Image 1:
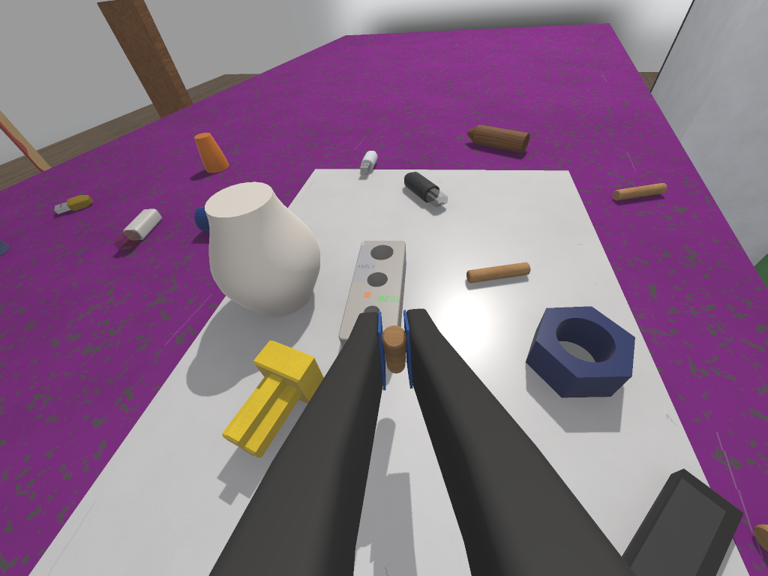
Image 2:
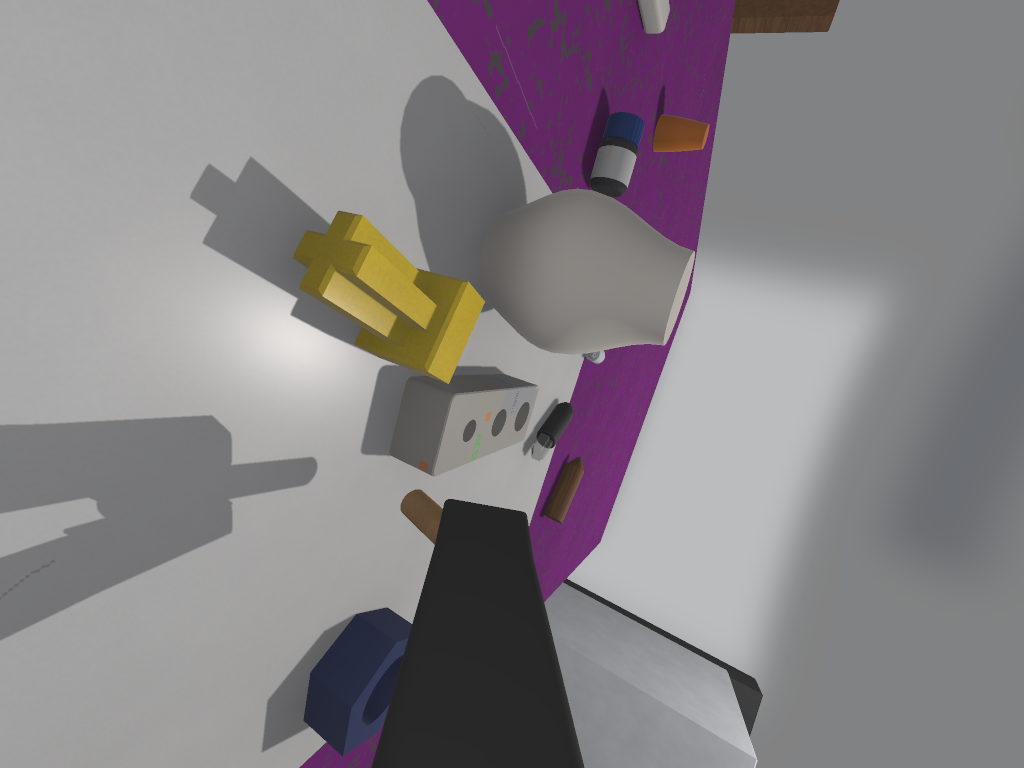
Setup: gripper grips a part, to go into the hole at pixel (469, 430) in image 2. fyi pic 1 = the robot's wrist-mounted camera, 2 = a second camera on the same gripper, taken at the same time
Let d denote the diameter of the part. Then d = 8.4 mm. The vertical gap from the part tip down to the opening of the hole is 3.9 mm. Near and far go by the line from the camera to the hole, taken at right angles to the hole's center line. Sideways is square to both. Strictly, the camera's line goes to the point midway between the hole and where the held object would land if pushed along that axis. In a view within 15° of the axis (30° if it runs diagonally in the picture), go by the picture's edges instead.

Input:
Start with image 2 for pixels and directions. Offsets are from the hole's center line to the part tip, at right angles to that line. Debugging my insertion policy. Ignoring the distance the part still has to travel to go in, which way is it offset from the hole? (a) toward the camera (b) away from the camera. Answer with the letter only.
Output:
a
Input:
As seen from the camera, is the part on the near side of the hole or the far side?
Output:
near
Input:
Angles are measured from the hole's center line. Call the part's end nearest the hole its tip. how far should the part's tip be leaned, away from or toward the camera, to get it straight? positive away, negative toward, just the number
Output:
-13°
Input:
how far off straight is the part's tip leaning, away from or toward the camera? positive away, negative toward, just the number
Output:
+13°
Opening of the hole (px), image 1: (371, 312)
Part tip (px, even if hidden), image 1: (396, 364)
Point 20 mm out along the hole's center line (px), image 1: (367, 286)
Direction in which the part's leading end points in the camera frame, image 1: [0.05, 0.46, 0.89]
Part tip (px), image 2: (411, 500)
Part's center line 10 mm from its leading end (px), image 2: (431, 519)
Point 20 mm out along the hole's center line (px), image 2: (516, 450)
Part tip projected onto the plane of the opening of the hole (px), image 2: (401, 495)
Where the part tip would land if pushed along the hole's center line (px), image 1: (396, 368)
